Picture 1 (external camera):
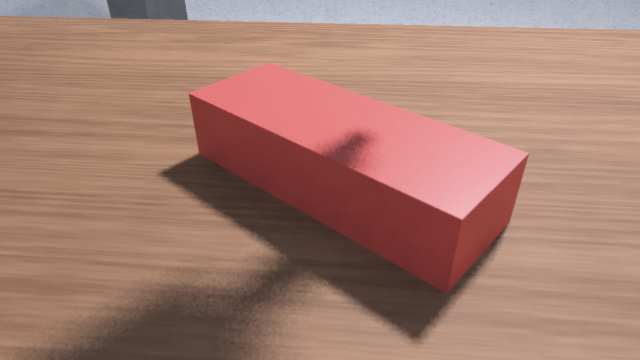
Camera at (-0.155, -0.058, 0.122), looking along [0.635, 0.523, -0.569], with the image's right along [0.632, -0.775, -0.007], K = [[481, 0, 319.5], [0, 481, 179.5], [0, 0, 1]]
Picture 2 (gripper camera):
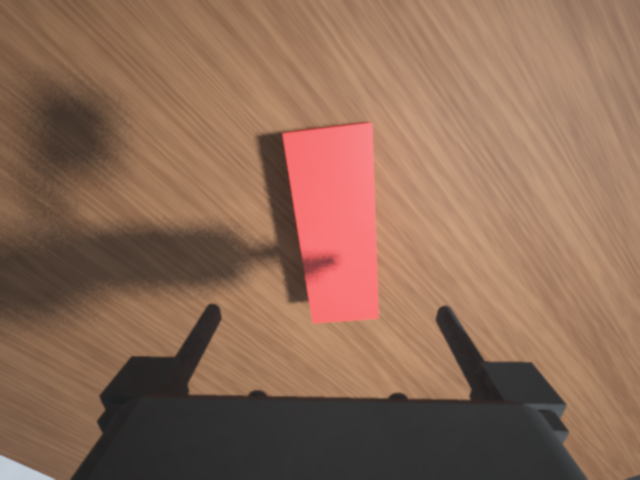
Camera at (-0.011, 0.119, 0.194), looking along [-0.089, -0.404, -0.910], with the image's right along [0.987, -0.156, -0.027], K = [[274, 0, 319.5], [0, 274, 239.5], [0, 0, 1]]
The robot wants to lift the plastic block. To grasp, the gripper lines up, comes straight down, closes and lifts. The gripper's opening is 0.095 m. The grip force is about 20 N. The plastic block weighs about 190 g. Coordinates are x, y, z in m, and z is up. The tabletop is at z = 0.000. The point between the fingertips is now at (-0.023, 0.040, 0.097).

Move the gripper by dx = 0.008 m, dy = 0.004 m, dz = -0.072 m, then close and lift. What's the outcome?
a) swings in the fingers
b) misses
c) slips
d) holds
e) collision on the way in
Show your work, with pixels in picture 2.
Open fingertips: (267, 237) and (409, 237)
Their height above the table: 0.025 m
Way in: clear.
The fingers overlap it by 0.006 m from their tips.
Width at the pads: 0.049 m
Once gripped, the pads press on it about 5° from head-on.
Weight: about 190 g
Center of mass: (336, 230), 0.001 m horizontally from the middle of where it's gripped
The pads can hold that.
Answer: d

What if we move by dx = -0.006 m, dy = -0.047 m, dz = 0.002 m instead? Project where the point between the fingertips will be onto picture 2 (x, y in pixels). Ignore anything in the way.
(328, 391)

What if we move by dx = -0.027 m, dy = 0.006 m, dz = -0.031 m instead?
(277, 272)

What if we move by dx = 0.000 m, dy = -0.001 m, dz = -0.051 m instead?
(327, 260)

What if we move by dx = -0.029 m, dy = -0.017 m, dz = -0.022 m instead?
(280, 318)
